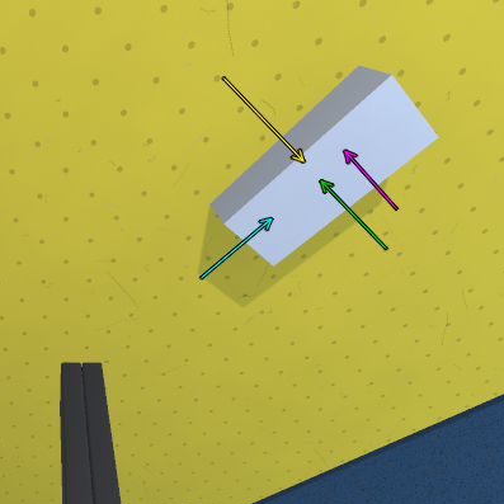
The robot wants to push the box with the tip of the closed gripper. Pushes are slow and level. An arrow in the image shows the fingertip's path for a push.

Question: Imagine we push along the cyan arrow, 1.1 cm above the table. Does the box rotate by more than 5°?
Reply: No.
